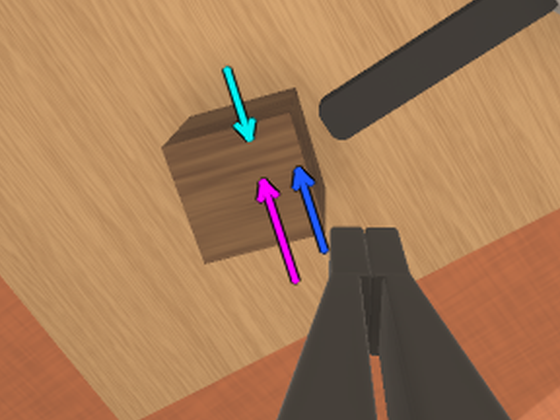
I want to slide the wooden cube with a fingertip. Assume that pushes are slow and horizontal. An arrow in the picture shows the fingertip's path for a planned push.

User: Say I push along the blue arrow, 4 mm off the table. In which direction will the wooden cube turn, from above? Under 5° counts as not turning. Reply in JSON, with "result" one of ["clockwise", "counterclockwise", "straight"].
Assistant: {"result": "counterclockwise"}
